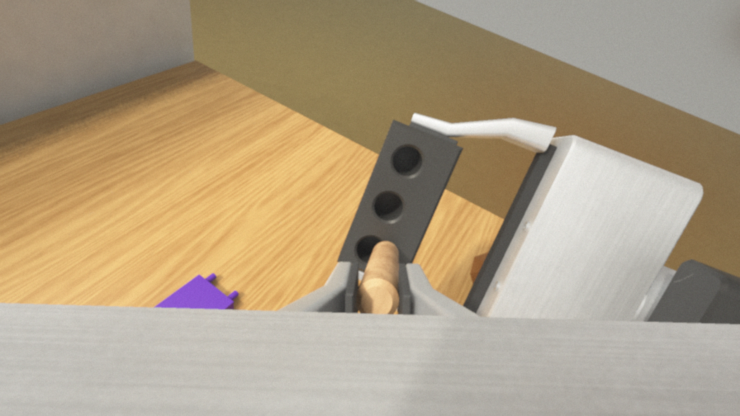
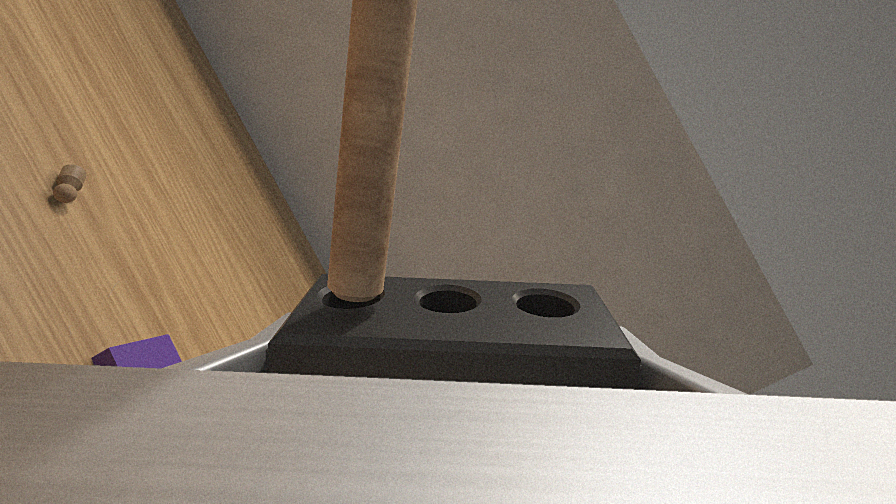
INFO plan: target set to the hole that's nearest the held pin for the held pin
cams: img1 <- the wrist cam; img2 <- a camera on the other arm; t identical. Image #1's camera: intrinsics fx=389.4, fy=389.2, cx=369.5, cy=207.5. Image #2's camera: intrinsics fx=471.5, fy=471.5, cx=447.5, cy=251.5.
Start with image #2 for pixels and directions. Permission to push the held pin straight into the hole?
No. Swing the held pin's back end 7° left and 4° toward the camera, pivoting on its leading end. Shift the held pin 0.9 mm left and 8.2 mm away from the camera. Then guide it straight in.
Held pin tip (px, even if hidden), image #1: [385, 253]
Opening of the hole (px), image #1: [370, 250]
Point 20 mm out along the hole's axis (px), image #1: [369, 263]
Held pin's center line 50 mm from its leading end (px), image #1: [381, 274]
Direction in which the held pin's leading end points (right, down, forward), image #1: [0.07, -0.06, 1.00]
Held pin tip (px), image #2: [354, 294]
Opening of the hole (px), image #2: [351, 293]
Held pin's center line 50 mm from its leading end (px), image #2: [376, 86]
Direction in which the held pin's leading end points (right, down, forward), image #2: [-0.15, 0.96, 0.24]
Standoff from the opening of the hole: 3.4 mm
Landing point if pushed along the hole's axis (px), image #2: [355, 307]
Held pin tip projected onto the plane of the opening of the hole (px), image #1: [385, 251]
